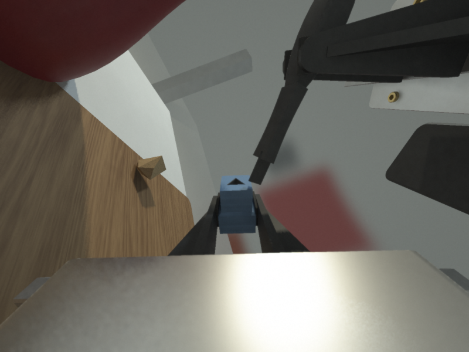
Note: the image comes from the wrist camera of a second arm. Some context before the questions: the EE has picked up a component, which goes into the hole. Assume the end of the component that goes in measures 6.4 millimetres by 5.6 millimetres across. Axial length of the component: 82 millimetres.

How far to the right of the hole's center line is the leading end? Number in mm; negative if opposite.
7.6
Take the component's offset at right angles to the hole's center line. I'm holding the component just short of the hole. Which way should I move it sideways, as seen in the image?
Left.
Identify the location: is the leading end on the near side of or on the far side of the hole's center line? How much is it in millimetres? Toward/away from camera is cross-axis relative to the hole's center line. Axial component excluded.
5.4 mm to the near side
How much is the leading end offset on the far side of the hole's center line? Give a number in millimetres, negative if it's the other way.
-5.4
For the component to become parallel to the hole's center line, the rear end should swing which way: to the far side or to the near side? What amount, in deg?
15° to the near side
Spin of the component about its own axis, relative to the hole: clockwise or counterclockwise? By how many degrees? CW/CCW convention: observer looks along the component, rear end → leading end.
Can't tell exactly from this view: probably between 6° counterclockwise and 38° counterclockwise. I'd look again from closer, or from another side.
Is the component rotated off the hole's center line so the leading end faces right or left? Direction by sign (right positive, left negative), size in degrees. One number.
-24
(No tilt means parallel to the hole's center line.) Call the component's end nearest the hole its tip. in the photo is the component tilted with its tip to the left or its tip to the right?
left
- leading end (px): (252, 181)
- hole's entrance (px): (235, 182)
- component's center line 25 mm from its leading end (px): (277, 125)
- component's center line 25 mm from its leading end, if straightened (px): (253, 120)
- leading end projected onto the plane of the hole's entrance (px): (252, 187)
